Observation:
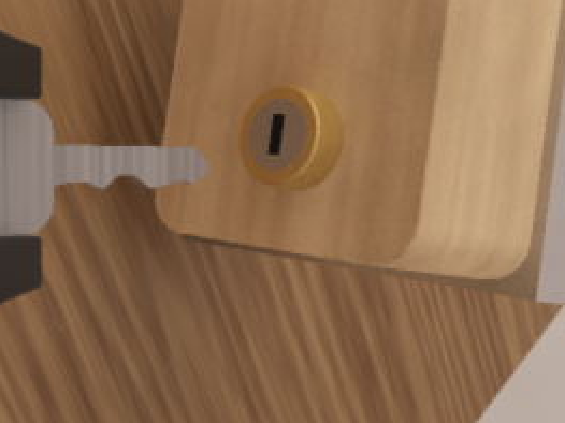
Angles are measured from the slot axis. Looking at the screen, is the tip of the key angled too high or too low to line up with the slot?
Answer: Too high
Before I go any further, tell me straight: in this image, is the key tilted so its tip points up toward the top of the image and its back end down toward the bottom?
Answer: Yes
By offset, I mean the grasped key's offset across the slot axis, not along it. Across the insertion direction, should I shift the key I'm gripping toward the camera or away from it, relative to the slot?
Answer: I should shift it toward the camera.
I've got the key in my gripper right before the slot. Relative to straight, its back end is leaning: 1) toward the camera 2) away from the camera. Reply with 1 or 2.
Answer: 2
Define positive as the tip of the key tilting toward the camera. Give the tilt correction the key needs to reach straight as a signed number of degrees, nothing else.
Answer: -3
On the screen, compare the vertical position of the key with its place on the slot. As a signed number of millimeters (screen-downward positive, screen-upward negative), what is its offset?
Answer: +8 mm
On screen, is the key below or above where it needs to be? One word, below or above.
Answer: below
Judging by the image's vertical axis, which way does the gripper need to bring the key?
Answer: Up
